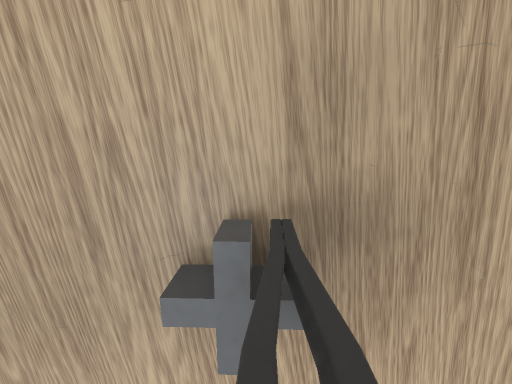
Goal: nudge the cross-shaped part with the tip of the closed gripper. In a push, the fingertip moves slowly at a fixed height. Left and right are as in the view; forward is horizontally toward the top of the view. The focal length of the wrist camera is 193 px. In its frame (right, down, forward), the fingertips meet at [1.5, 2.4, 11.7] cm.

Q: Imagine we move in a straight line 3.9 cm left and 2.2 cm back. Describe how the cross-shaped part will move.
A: It slides, and turns counterclockwise by about 30° (seen from above).

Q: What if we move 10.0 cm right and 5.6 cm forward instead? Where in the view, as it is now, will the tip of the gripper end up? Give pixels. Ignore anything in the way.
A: [470, 134]

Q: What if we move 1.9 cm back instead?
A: [279, 259]

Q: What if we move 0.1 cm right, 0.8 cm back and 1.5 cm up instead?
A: [285, 256]

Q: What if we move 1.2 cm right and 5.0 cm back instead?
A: [296, 301]
